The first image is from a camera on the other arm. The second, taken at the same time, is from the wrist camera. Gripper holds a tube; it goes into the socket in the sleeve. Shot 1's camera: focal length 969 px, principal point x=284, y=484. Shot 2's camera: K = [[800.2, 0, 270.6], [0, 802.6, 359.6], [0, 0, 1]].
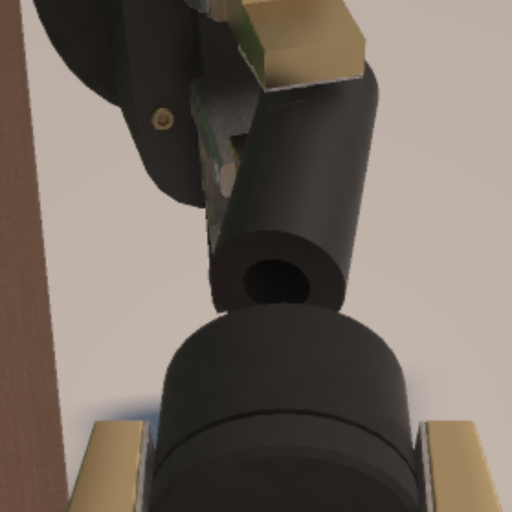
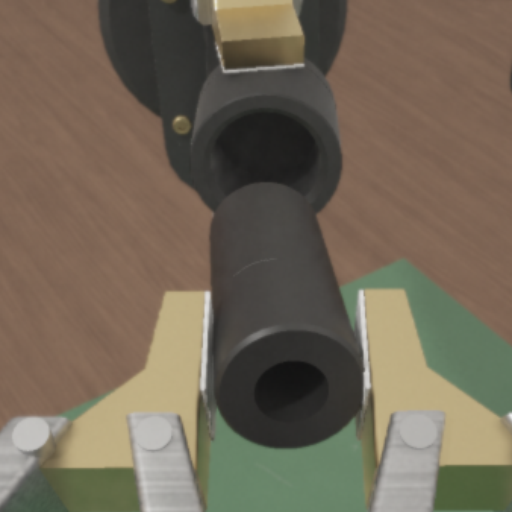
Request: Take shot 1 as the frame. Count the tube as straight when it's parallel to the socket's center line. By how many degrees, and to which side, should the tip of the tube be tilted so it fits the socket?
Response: 9° to the right
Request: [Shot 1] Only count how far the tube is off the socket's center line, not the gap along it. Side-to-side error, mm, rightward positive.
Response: -1.1 mm
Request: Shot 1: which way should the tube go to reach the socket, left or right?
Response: right
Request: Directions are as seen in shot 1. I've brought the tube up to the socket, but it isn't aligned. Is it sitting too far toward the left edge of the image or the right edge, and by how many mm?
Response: The left edge, 1.1 mm
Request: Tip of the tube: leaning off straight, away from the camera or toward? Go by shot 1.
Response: Away
